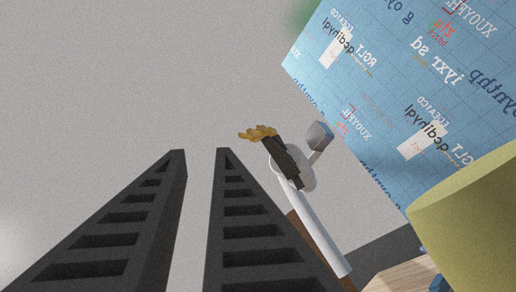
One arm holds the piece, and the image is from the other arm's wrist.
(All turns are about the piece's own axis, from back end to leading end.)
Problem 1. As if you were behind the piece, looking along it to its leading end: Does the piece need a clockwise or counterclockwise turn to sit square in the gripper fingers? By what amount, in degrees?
18.4° clockwise
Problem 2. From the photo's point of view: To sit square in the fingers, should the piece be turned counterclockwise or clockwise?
counterclockwise
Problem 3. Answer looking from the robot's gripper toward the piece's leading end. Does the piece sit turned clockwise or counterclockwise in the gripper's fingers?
counterclockwise
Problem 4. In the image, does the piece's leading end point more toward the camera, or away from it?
toward
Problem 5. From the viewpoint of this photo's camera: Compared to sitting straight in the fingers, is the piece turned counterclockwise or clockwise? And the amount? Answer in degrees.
18.4° clockwise
